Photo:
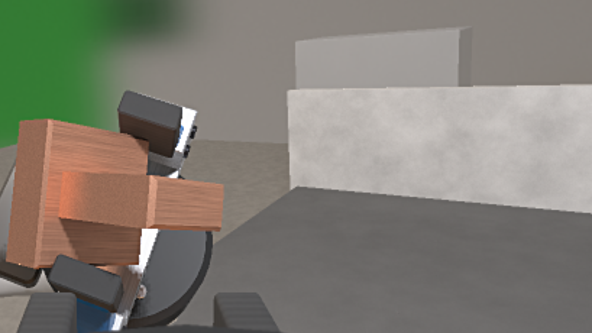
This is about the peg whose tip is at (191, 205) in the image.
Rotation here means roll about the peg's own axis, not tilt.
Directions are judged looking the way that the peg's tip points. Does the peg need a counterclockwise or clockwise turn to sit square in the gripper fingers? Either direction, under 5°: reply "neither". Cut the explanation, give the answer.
Counterclockwise
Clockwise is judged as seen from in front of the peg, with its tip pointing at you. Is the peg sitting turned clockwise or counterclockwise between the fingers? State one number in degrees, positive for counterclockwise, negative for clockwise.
22
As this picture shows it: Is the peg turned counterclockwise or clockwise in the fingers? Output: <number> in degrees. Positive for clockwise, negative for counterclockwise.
-22
